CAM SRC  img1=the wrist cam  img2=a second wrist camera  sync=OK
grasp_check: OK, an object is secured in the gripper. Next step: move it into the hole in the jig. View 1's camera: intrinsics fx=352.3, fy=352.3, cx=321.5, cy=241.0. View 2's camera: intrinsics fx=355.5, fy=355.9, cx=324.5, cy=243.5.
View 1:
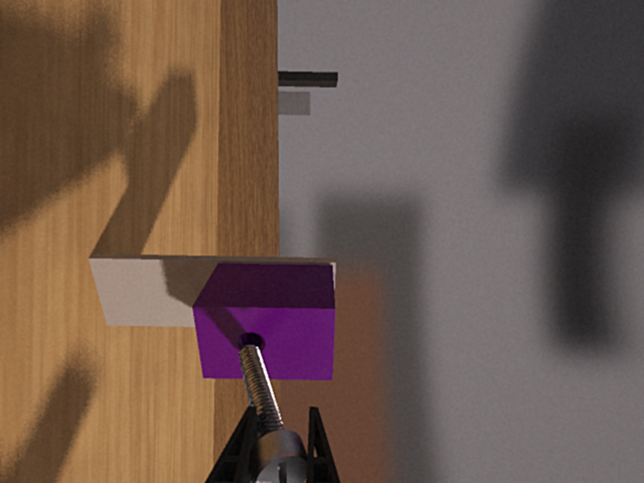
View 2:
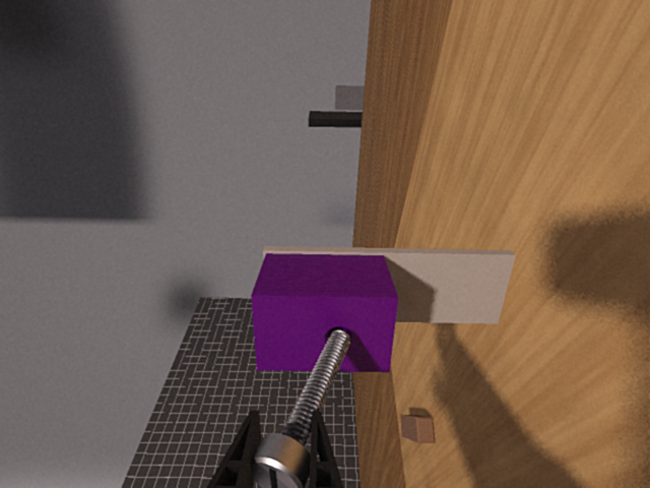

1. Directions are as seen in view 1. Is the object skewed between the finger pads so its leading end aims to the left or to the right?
left
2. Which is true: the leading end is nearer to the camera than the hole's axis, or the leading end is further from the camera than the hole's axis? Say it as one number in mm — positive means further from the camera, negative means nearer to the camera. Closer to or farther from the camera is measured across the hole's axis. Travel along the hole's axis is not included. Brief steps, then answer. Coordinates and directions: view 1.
View 1: leading end at (248, 352), hole at (251, 343)
View 2: leading end at (341, 337), hole at (338, 338)
Let g be the gap along the axis, d the offset away from view 1's camera, and s the offset to the right in view 1
s ≈ 0.0 mm
In view 1 it looks 3.8 mm out along the axis: 0.65 g + 0.76 d = 3.8
In view 2 it looks -0.1 mm out along the axis: 0.63 g - 0.73 d - 0.27 s = -0.1
Solving: g = 2.8 mm, d = 2.6 mm
=> 2.6
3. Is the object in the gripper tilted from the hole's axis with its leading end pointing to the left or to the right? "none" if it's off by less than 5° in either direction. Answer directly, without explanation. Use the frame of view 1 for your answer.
left
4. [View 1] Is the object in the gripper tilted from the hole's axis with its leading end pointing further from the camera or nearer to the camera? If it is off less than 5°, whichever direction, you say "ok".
further
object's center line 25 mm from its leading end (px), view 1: (261, 398)
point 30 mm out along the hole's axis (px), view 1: (233, 406)
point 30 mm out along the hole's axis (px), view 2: (342, 401)
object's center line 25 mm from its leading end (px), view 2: (316, 390)
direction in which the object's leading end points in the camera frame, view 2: [0.35, -0.45, 0.82]
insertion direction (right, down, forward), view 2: [0.00, -0.40, 0.91]
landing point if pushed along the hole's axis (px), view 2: (340, 333)
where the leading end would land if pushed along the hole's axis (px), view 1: (250, 348)
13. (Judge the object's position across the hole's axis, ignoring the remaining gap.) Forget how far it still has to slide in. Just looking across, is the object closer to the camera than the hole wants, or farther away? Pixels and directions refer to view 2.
closer
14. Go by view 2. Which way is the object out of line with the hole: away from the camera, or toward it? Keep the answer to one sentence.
It is out of line toward the camera.
